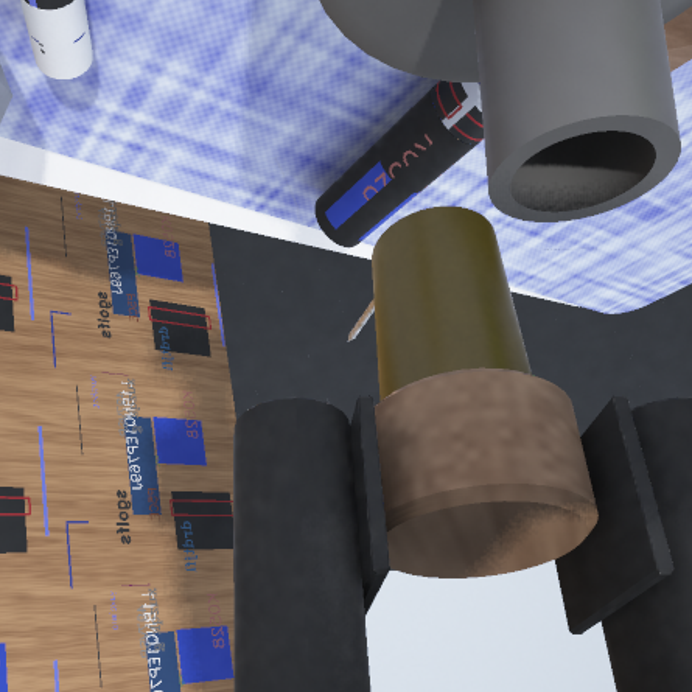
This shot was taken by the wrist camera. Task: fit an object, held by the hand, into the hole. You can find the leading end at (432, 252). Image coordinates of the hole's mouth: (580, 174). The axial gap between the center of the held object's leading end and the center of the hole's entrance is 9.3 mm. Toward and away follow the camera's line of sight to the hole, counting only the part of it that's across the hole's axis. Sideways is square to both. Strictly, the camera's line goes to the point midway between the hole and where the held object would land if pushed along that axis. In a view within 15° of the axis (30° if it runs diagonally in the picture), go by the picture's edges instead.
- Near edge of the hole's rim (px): (583, 134)
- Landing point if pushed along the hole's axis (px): (428, 174)

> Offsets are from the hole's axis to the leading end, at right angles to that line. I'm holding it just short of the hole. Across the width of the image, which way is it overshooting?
To the left.
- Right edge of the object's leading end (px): (495, 236)

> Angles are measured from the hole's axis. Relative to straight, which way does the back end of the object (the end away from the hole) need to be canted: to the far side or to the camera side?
Far side

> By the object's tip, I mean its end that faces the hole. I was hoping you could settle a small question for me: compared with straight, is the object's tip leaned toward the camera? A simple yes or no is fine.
No
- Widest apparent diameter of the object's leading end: 127 px
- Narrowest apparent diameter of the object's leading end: 82 px
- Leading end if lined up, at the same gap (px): (589, 252)
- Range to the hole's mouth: 9.9 cm
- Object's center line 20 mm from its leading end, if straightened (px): (444, 432)

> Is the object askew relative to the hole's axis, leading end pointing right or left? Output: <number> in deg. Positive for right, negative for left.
-5.2

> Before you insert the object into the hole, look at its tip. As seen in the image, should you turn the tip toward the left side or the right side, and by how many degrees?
The right side, 5.2 degrees
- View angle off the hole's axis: 58.7 degrees
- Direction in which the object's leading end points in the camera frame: [0.00, -0.89, 0.45]
